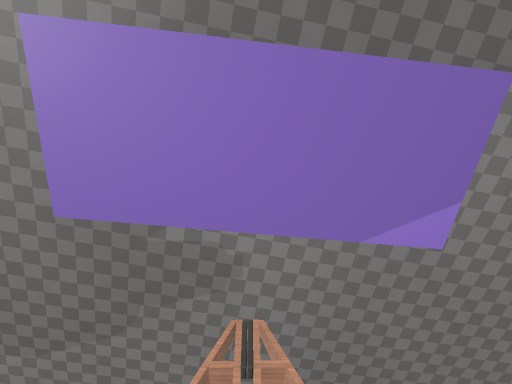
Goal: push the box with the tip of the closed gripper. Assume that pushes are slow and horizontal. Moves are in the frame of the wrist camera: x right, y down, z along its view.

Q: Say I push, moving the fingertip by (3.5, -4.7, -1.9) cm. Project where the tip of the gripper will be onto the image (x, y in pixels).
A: (383, 172)

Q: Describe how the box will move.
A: It slides, and turns counterclockwise by about 20° (seen from above).

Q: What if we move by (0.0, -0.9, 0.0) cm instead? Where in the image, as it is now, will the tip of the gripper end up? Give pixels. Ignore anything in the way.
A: (247, 297)

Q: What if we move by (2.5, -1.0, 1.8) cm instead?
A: (314, 276)

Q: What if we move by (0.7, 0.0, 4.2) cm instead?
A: (265, 283)

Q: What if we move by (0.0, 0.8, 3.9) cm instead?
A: (250, 303)

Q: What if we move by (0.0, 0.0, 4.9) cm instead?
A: (250, 279)
